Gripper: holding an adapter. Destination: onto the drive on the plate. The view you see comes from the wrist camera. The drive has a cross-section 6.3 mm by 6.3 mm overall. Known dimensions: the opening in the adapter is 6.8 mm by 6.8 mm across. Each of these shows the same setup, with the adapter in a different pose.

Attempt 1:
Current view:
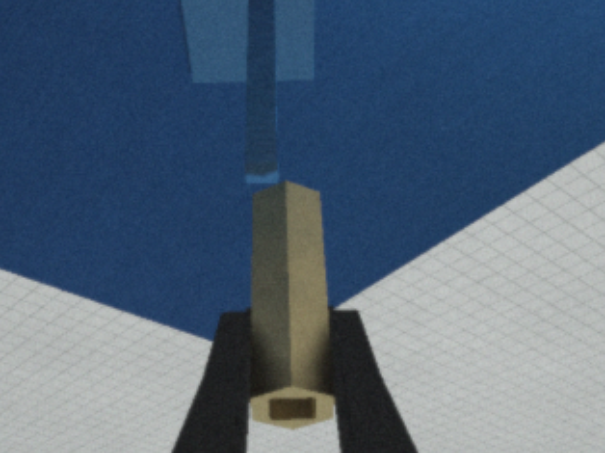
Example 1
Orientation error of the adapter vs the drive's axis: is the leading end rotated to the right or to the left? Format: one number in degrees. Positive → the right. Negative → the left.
-0.1

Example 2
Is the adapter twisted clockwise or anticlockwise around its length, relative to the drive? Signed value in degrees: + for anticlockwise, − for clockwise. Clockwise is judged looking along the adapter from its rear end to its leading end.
-0.1

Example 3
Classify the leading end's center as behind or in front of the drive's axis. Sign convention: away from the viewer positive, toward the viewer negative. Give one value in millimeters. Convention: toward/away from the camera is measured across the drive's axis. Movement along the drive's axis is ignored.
-5.4

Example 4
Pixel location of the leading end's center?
(286, 204)

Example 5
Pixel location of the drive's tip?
(261, 173)

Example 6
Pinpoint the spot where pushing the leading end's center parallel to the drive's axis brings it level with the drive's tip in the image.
(285, 154)

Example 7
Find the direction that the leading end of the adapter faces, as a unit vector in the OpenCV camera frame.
[-0.01, -0.69, 0.73]

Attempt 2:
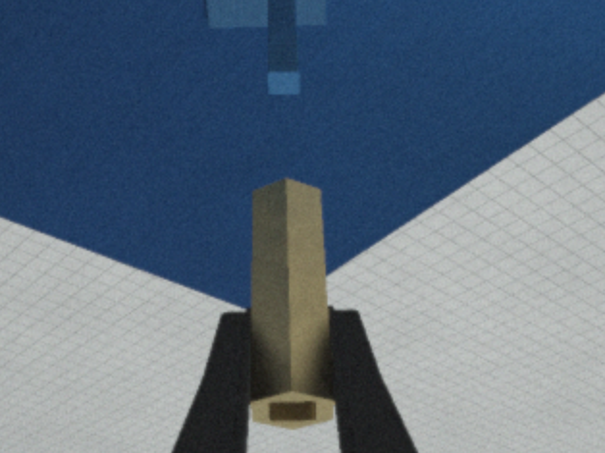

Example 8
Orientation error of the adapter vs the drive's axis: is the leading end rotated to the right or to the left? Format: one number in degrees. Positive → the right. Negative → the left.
0.0

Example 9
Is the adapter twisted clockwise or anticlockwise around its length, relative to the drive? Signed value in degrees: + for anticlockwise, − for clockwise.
0.0

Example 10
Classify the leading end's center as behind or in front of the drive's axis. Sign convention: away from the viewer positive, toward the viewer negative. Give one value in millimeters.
0.0

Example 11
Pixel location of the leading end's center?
(286, 200)

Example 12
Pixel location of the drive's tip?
(283, 83)

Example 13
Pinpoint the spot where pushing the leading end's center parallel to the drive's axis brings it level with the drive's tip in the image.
(283, 83)

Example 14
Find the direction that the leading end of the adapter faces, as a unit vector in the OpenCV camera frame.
[-0.01, -0.72, 0.69]

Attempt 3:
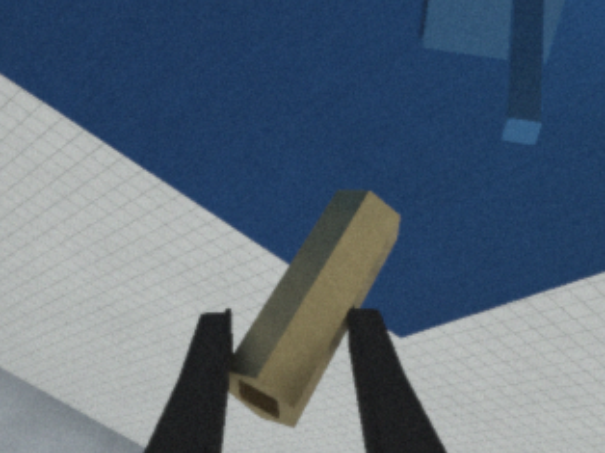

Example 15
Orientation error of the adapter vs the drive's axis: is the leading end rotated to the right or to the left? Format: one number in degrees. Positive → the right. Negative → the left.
+15.1

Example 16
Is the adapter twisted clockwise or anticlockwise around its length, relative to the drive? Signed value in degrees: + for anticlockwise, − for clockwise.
0.0

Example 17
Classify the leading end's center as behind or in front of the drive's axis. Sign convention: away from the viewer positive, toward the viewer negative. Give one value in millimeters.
-3.6

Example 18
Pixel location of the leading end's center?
(367, 213)

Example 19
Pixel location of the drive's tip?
(521, 131)

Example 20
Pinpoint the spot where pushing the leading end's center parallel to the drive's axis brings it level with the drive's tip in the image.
(391, 102)

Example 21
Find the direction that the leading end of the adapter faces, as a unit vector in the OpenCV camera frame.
[0.49, -0.64, 0.59]

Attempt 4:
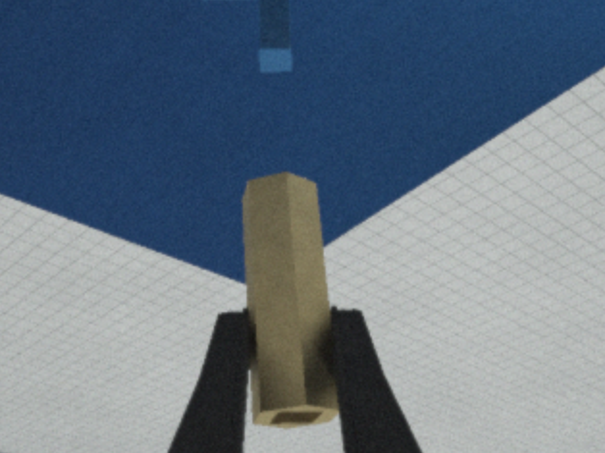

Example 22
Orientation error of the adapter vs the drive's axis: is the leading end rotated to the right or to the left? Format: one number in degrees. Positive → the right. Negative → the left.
-3.0

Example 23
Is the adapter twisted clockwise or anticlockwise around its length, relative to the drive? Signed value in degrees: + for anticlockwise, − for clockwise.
-11.7

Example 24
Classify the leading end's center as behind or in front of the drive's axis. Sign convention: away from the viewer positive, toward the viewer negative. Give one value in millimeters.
+1.2

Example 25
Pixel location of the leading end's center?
(278, 190)

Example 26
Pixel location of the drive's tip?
(275, 60)

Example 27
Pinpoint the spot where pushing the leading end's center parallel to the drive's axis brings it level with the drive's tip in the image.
(276, 64)

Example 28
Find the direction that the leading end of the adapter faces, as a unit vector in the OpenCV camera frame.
[-0.07, -0.82, 0.57]

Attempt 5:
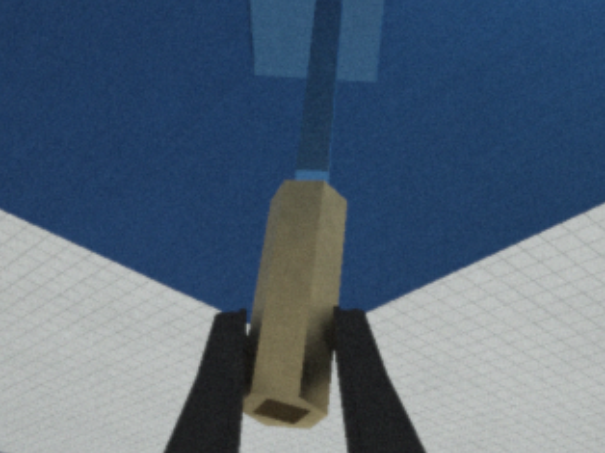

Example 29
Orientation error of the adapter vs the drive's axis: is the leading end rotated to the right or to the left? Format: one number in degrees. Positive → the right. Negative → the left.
+1.4

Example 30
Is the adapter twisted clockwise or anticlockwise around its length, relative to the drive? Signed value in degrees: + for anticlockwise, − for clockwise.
-22.4

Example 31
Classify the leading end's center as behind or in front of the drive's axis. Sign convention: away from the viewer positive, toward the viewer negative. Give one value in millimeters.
-8.2

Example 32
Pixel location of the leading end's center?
(308, 199)

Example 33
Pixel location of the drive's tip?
(312, 180)

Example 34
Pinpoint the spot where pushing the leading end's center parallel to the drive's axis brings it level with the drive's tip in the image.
(313, 153)

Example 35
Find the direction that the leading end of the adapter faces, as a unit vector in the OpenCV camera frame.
[0.14, -0.73, 0.66]
